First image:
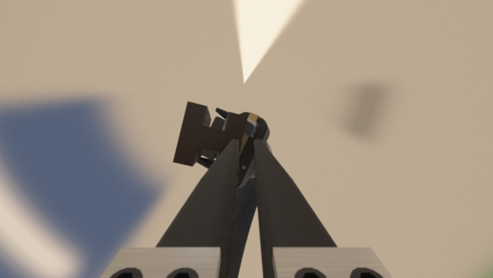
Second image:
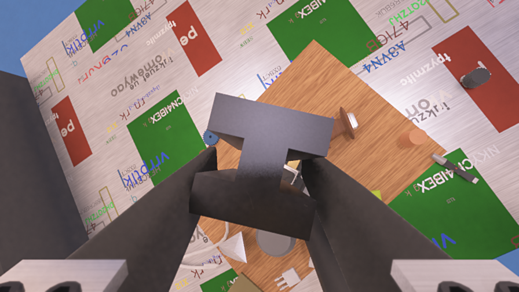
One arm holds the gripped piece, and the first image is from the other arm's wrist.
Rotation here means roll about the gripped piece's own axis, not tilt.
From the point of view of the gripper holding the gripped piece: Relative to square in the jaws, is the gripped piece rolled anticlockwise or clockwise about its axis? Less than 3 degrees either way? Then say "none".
clockwise
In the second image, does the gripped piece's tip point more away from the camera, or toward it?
away
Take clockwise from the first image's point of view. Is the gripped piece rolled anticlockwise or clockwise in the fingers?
anticlockwise
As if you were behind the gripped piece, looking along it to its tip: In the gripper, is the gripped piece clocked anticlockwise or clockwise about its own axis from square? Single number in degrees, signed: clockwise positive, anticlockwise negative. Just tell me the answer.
13
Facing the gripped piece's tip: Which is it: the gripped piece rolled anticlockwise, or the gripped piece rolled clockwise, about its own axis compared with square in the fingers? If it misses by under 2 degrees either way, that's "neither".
anticlockwise
